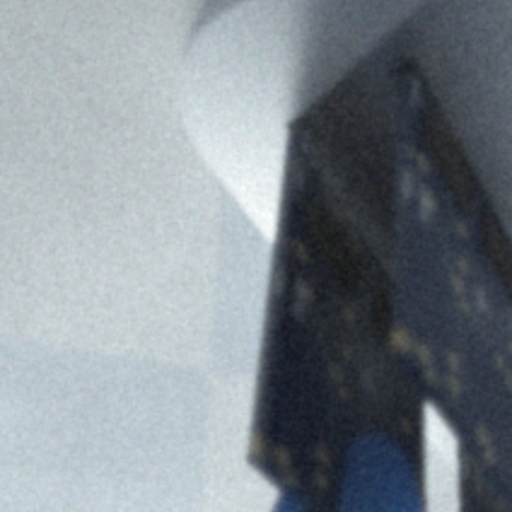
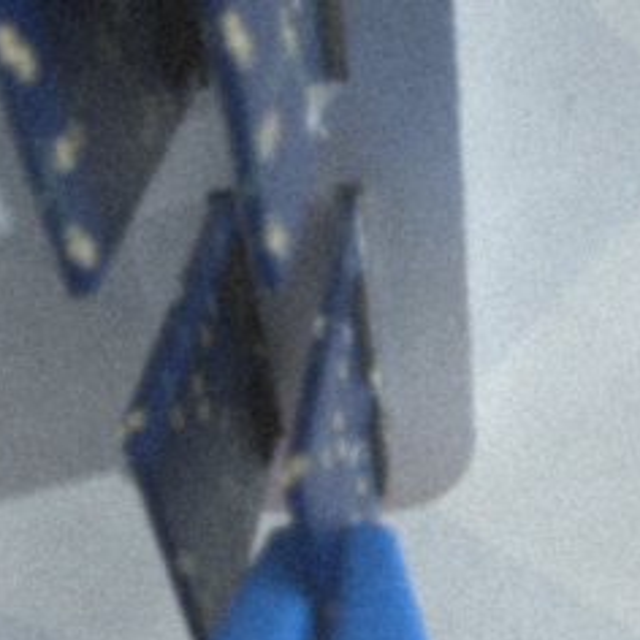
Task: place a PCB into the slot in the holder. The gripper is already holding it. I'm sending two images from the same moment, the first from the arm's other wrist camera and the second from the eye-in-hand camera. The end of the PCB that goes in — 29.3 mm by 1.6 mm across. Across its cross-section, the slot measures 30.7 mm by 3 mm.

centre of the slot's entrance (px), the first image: (367, 224)
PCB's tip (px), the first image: (362, 225)
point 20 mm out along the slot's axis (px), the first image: (361, 342)
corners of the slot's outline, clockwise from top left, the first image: (283, 124), (306, 112), (435, 306), (415, 314)
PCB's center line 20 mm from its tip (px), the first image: (357, 342)
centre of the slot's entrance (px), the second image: (364, 321)
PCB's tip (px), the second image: (368, 323)
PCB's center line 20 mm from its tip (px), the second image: (352, 429)
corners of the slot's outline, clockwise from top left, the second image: (331, 184), (361, 182), (391, 433), (367, 434)
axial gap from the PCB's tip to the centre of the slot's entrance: 0 mm
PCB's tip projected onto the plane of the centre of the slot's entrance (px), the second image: (368, 323)
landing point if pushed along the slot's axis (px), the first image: (362, 224)
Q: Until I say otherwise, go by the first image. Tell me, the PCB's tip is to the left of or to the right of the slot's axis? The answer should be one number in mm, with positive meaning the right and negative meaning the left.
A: -1
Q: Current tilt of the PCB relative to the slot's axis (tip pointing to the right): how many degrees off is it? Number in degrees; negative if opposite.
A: 0
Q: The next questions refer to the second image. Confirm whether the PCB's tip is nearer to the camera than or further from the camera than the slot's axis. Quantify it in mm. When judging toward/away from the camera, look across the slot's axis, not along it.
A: 0 mm
